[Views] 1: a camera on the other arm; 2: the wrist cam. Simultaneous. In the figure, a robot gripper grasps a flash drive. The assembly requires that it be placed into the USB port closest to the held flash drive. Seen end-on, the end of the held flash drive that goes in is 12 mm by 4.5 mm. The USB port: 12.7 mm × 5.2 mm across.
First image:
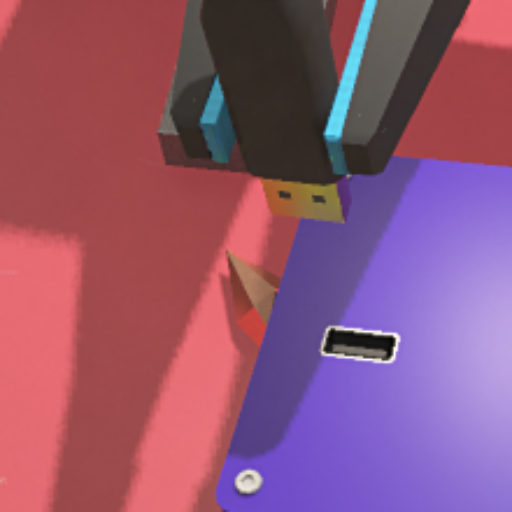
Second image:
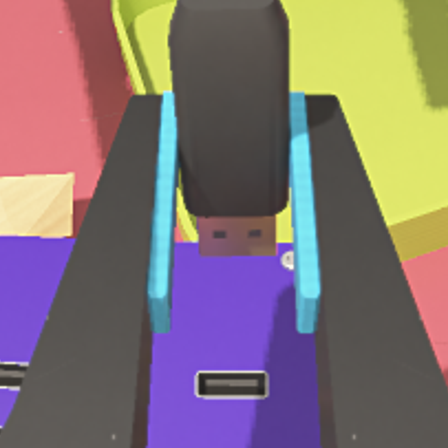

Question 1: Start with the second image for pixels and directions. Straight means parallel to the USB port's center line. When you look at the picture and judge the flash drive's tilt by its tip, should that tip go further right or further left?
The tip should go further left.

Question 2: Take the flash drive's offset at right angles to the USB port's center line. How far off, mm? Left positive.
-0.6 mm
